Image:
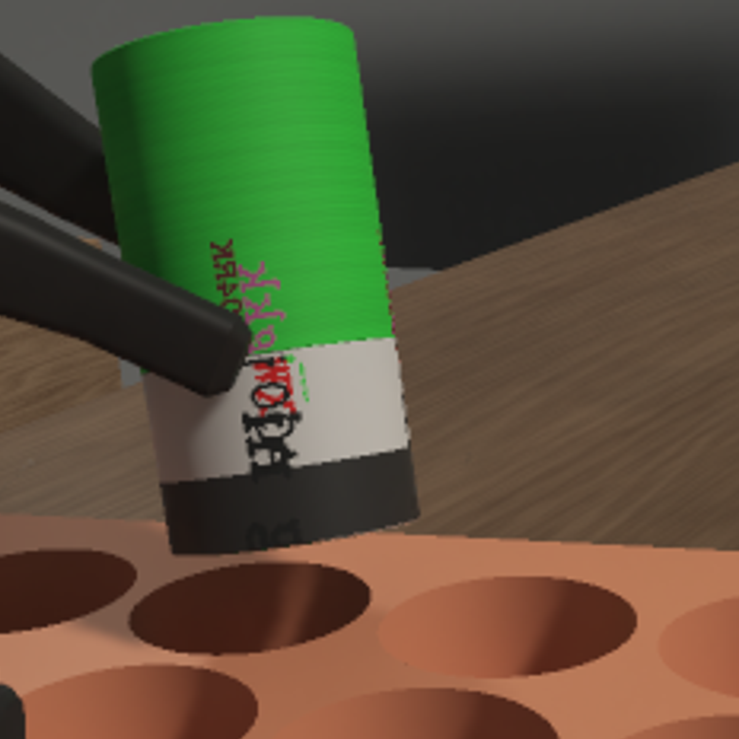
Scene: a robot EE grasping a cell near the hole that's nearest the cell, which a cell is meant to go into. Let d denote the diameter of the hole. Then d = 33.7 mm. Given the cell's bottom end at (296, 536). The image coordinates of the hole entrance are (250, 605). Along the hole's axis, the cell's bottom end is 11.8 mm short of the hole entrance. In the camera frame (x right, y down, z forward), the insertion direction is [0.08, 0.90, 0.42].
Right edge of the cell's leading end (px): (420, 518)
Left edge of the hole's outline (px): (128, 619)
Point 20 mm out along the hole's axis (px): (232, 466)
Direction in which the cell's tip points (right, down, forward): [0.14, 0.97, 0.18]
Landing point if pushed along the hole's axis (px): (305, 619)
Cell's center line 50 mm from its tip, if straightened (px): (252, 137)
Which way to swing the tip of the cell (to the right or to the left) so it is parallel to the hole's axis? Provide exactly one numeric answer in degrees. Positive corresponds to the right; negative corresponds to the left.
-2
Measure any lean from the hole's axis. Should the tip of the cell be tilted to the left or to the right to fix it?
The tip should be tilted to the left.
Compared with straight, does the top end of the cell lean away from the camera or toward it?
away
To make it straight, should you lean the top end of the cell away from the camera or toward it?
toward
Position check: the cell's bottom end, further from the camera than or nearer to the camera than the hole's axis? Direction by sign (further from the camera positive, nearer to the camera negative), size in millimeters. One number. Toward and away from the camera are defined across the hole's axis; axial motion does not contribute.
-8
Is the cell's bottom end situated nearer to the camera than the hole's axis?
Yes
